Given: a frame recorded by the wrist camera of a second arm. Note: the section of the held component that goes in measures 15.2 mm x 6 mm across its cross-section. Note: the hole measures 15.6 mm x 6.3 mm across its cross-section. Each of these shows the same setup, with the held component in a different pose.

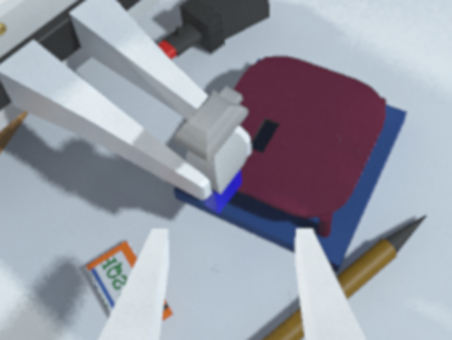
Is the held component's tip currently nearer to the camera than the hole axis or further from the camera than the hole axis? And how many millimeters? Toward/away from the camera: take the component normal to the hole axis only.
26.7 mm nearer
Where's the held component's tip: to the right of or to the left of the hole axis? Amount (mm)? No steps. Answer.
17.7 mm left
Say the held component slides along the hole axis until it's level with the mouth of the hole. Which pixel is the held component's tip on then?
(224, 197)

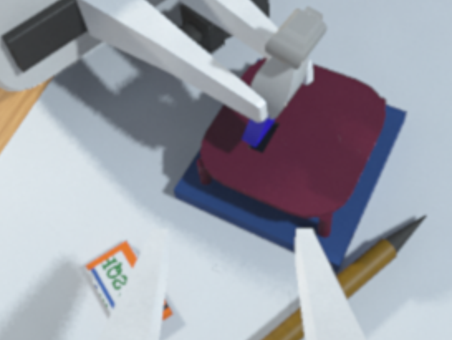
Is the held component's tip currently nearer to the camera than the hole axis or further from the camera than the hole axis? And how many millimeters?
6.2 mm nearer
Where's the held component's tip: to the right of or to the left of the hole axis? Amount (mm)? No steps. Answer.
2.6 mm left
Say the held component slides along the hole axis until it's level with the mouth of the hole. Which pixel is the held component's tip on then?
(258, 148)

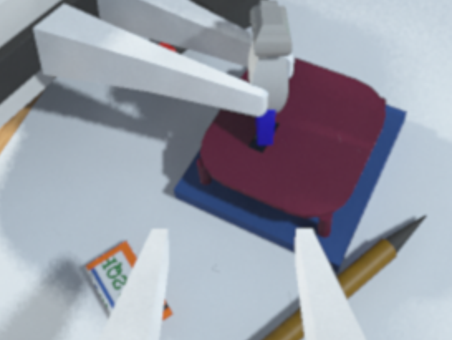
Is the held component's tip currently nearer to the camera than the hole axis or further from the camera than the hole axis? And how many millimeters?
0.0 mm
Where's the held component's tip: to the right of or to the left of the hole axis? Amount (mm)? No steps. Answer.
0.0 mm
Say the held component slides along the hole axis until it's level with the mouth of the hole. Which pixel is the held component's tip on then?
(264, 135)

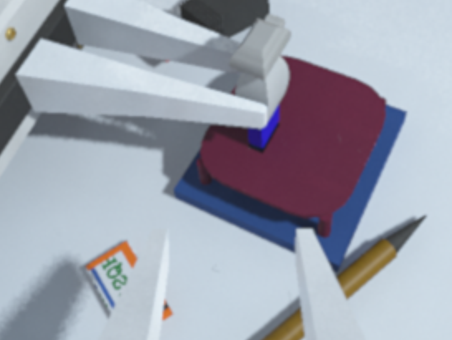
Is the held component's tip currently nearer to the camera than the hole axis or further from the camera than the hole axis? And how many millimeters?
0.1 mm nearer
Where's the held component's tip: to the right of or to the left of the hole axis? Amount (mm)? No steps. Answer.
0.1 mm right
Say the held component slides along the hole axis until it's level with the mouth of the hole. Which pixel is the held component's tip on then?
(264, 135)

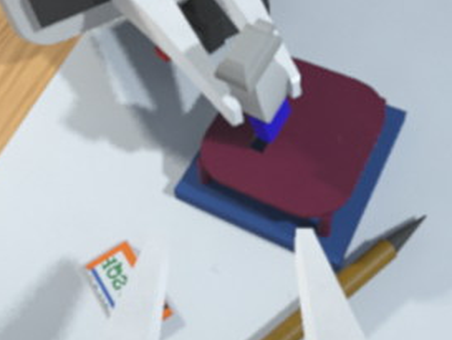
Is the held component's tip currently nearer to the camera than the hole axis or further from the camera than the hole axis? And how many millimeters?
3.7 mm nearer
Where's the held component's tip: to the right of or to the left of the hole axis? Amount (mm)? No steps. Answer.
4.4 mm right
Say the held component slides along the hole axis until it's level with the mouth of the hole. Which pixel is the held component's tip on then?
(275, 142)
